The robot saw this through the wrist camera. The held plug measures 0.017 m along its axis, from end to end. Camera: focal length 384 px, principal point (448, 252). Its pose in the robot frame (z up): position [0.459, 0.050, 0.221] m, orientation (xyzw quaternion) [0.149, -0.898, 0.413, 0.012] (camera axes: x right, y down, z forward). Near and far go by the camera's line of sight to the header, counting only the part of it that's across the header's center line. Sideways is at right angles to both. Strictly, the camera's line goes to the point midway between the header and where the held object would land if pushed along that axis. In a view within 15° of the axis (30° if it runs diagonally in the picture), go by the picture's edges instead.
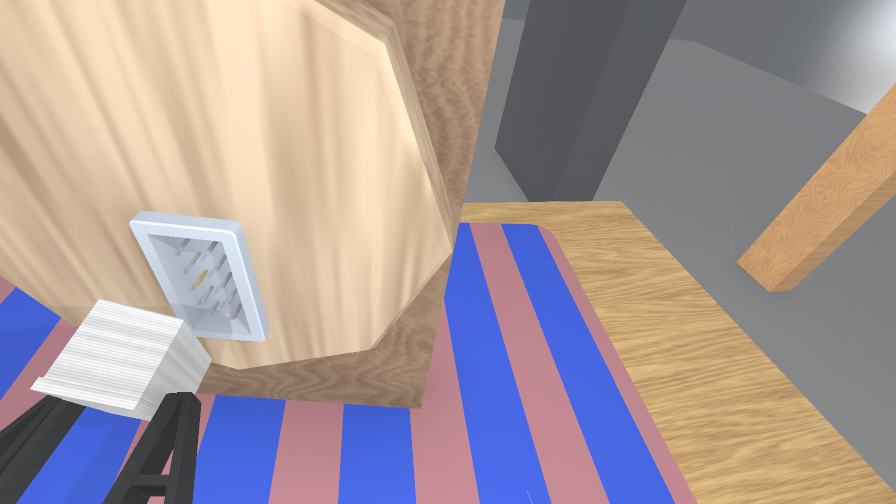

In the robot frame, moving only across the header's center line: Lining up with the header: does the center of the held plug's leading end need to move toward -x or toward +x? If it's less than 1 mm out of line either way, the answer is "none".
-x

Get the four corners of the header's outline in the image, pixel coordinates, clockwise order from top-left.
(147, 233), (221, 241), (252, 335), (193, 330)

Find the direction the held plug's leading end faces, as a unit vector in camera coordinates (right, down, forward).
[0.16, -0.83, 0.53]

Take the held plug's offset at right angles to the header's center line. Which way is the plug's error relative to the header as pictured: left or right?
Left

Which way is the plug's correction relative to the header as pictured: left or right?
Right

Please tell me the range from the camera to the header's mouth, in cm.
10.9 cm

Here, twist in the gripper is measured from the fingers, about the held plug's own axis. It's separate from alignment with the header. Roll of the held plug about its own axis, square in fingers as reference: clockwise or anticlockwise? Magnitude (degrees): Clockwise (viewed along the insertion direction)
clockwise, 20.2 degrees

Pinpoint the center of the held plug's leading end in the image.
(166, 333)

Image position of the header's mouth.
(206, 291)

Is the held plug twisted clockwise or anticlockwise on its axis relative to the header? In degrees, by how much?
clockwise, 13.2 degrees

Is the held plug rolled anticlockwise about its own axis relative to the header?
no

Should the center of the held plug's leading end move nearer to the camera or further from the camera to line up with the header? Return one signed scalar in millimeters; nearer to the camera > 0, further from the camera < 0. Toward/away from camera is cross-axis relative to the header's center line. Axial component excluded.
+5.1

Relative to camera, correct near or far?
Near

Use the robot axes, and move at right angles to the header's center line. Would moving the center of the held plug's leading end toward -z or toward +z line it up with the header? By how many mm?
+z, 3.1 mm

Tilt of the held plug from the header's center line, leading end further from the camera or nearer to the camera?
nearer

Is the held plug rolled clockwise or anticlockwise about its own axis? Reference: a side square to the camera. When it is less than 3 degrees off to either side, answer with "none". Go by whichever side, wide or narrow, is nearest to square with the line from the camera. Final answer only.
anticlockwise

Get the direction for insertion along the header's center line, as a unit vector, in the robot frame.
[0.26, -0.97, 0.00]

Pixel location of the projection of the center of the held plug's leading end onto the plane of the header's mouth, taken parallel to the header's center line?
(189, 297)

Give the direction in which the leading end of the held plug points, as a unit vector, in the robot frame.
[0.14, -0.95, 0.29]

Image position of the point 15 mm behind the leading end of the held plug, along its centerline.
(125, 403)

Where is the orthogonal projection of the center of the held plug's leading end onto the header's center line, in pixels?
(183, 326)
